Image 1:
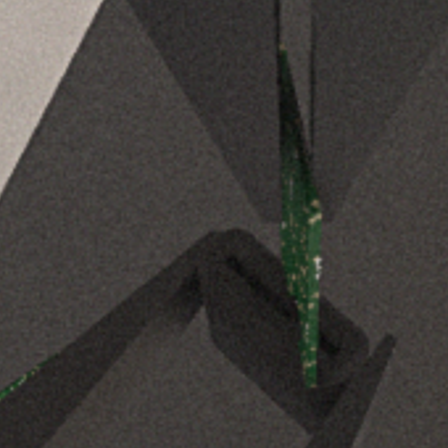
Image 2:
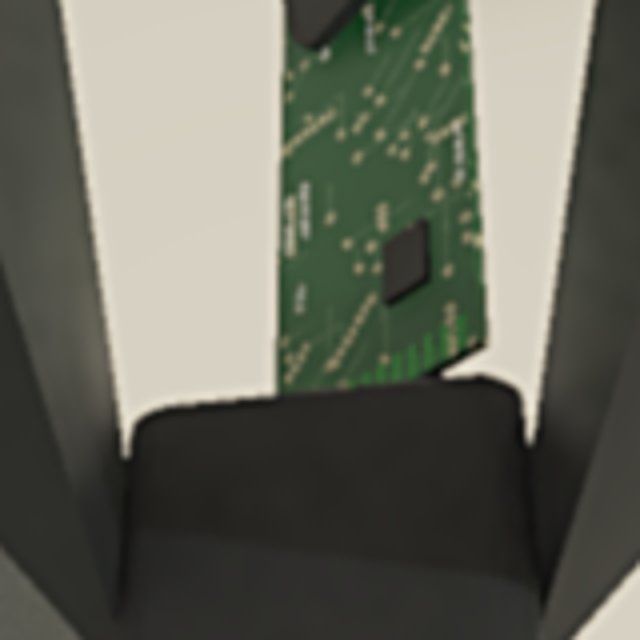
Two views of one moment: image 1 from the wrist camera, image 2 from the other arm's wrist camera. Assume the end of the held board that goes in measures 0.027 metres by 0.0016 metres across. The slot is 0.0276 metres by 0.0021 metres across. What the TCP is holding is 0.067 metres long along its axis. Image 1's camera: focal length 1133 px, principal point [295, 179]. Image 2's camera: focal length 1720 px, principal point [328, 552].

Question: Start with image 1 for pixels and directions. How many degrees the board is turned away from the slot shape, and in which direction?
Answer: 36° clockwise

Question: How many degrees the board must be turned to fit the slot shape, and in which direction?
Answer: 36° counterclockwise

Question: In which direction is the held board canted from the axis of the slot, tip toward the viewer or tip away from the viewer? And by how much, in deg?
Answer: 0°

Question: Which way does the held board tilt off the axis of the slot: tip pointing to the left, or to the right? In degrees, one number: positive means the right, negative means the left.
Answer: 0

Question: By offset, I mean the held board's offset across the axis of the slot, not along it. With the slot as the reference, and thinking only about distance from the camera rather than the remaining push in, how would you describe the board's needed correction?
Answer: Further from the camera

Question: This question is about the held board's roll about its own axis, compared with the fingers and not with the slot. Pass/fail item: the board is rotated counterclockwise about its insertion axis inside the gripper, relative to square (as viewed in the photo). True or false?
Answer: True

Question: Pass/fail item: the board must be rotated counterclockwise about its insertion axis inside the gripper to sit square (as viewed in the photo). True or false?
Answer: False
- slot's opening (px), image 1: [280, 303]
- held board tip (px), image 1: [297, 318]
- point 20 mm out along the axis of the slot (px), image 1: [278, 256]
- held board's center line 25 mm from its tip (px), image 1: [297, 259]
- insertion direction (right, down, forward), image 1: [0.00, 0.49, 0.87]
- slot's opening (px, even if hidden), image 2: [329, 414]
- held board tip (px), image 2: [376, 409]
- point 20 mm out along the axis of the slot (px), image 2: [330, 251]
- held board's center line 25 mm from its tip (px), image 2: [373, 208]
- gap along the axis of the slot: 0 mm
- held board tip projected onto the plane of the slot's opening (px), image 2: [376, 410]
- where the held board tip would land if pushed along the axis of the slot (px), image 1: [297, 318]
